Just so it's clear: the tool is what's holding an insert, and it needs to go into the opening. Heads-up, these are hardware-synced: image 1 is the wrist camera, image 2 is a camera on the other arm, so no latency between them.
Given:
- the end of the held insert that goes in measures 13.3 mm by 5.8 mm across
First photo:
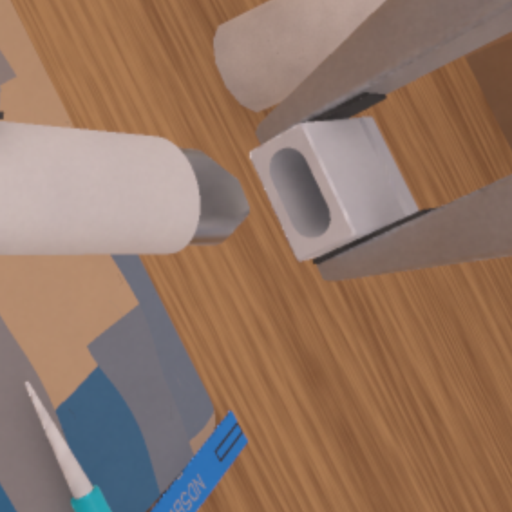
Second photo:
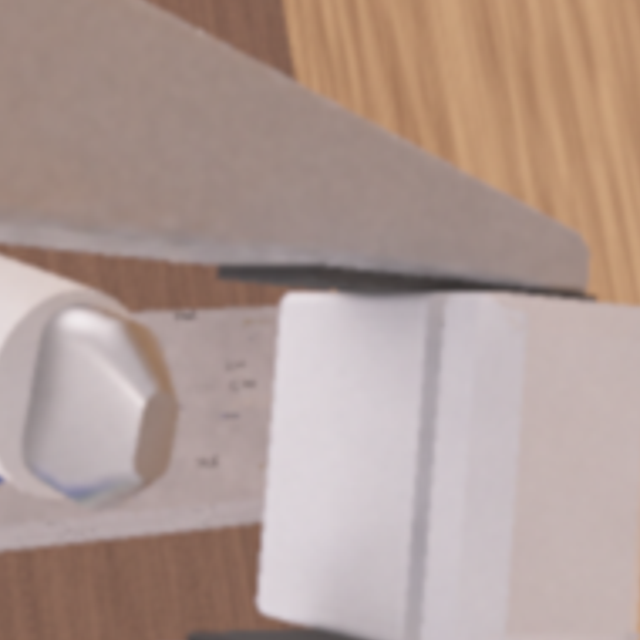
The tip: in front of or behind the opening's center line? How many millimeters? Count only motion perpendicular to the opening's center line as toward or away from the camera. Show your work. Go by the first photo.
The first photo: tip at [237, 198], opening at [299, 192]
The second photo: tip at [156, 436], opening at [351, 456]
Let g be the gap along the axis, d the offset away from the first photo's camera, and s the offset downward in the first photo
s ≈ -0.8 mm
In the first photo it looks 8.2 mm out along the axis: 0.51 g + 0.86 d = 8.2
In the second photo it looks 12.8 mm out along the axis: 0.47 g - 0.83 d - 0.29 s = 12.8
Solving: g = 21.3 mm, d = -3.1 mm
=> 3.1 mm in front
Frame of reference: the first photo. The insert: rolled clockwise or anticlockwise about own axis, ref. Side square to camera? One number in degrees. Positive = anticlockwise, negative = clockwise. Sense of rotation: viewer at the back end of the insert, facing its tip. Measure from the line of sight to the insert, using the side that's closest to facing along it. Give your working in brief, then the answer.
Across its tip, its midline runs from [229, 178] to [245, 218]
Square to the camera, that would run from [237, 176] to [236, 220]
So it's rolled about 29° anticlockwise
=> +29
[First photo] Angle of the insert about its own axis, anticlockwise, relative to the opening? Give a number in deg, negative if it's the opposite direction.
+3
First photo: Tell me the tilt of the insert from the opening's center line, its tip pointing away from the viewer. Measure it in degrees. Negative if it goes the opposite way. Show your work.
If it were straight, the insert would be seen about 33° from end-on
It's seen about 36° from end-on
Its back end leans 36 - 33 = 3° away from the viewer, so its tip points toward the viewer
=> -3
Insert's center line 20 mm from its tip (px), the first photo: [139, 193]
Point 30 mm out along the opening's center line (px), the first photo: [182, 213]
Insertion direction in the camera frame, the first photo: [0.69, -0.05, 0.73]
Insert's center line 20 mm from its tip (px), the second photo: [51, 385]
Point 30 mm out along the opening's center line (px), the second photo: [149, 431]
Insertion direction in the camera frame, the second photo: [0.59, -0.01, -0.81]
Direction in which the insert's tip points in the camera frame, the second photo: [0.57, 0.13, -0.81]
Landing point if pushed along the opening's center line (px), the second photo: [303, 455]
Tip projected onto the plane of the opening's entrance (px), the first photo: [316, 184]
